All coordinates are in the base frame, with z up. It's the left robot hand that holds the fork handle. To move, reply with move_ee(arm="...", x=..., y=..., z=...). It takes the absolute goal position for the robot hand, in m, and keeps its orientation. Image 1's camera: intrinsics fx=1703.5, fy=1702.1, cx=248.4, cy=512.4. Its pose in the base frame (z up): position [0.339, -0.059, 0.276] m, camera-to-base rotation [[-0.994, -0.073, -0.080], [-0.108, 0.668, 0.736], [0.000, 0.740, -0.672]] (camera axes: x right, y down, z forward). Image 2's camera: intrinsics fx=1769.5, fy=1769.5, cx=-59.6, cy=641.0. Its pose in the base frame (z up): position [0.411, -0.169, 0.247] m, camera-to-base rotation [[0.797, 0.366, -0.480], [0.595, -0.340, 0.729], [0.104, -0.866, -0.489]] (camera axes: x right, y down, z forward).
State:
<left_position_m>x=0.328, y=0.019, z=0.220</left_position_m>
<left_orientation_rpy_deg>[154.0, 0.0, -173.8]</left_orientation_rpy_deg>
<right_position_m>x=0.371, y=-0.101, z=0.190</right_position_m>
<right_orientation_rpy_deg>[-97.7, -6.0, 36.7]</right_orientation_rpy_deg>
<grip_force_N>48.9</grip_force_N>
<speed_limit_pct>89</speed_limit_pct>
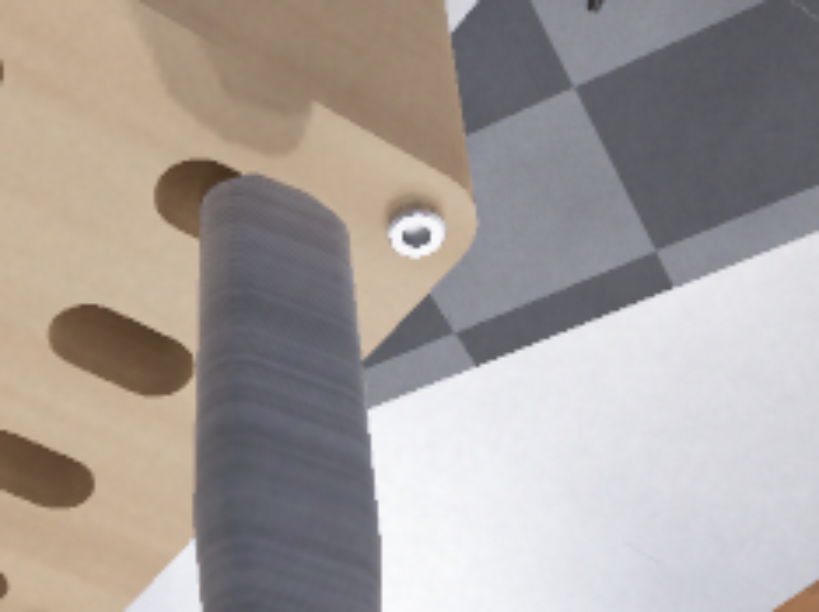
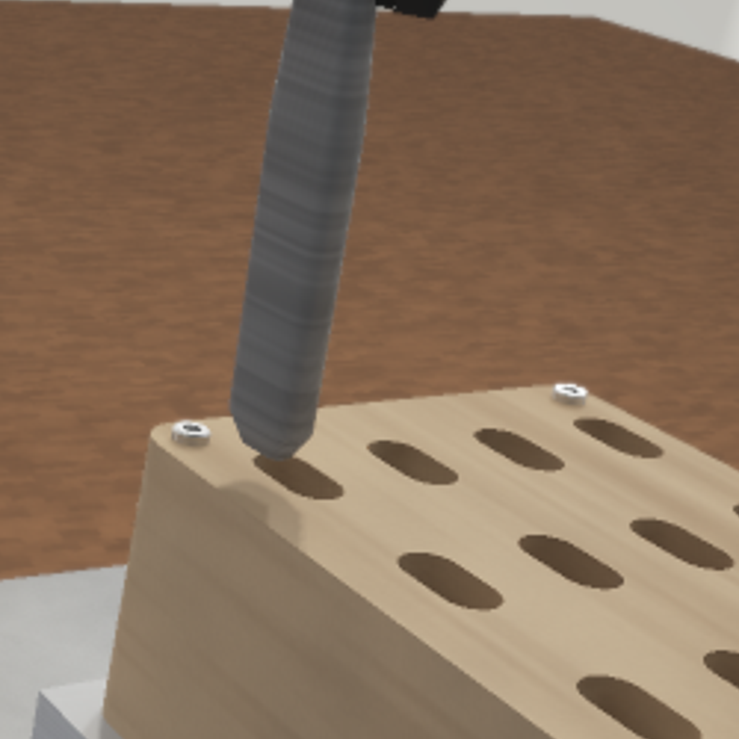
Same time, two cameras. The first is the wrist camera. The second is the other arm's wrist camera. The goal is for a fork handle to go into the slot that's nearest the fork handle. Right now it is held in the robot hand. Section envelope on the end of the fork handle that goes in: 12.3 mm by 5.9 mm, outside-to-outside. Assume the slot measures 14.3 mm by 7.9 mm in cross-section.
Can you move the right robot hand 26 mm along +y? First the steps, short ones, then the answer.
Now at x=0.371, y=-0.101, z=0.190
Move by x=0.000, y=0.026, z=0.000
x: 0.371 + 0.000 = 0.371
y: -0.101 + 0.026 = -0.075
z: 0.190 + 0.000 = 0.190
Answer: move_ee(arm="right", x=0.371, y=-0.075, z=0.190)
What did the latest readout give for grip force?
48.9 N
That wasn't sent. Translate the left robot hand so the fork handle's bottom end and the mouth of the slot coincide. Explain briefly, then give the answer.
Now at x=0.328, y=0.019, z=0.220
Move by x=0.003, y=0.005, z=-0.004
x: 0.328 + 0.003 = 0.331
y: 0.019 + 0.005 = 0.024
z: 0.220 - 0.004 = 0.216
Answer: move_ee(arm="left", x=0.331, y=0.024, z=0.216)
